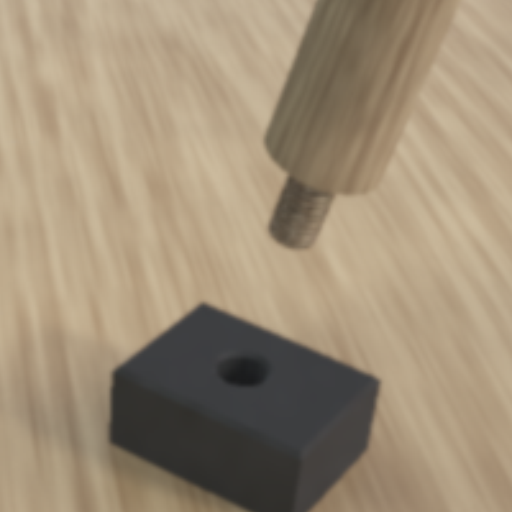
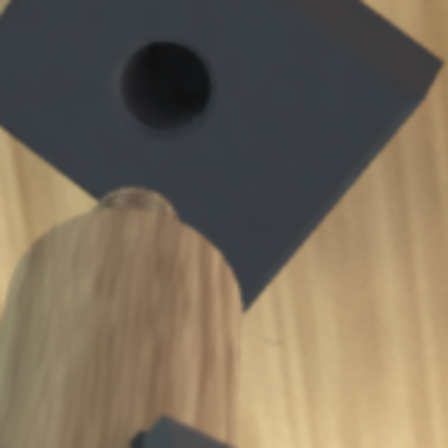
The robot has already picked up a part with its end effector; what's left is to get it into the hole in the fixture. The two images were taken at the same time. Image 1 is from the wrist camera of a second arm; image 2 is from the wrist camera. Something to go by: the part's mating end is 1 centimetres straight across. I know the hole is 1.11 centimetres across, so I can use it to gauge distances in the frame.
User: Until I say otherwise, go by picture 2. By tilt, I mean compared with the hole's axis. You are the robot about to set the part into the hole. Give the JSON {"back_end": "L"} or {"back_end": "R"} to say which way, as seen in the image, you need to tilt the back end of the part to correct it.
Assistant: {"back_end": "L"}
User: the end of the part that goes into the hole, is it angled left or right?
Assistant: left
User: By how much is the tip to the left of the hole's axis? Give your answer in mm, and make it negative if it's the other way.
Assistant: -6.1
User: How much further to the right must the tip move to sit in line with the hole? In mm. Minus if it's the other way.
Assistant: -6.1
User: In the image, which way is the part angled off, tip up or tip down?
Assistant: Tip up
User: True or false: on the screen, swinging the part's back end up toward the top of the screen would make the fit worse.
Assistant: False
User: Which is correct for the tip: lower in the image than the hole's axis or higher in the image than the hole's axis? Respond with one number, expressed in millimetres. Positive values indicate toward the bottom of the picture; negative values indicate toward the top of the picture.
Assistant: 5.7
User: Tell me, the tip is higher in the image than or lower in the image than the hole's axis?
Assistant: lower
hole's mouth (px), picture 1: (242, 368)
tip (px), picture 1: (290, 235)
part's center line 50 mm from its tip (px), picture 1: (380, 19)
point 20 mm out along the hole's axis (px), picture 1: (251, 289)
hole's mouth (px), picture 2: (163, 88)
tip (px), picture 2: (133, 228)
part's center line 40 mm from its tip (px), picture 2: (108, 420)
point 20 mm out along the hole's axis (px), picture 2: (121, 130)
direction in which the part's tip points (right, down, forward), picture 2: [0.20, -0.50, 0.84]
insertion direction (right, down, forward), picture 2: [0.40, -0.36, 0.84]
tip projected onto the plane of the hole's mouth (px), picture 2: (209, 139)
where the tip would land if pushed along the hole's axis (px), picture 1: (270, 386)
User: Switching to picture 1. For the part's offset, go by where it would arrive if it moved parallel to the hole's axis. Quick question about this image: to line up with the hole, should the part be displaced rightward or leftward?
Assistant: It should be displaced leftward.
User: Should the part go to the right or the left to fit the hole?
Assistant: It should go to the left.
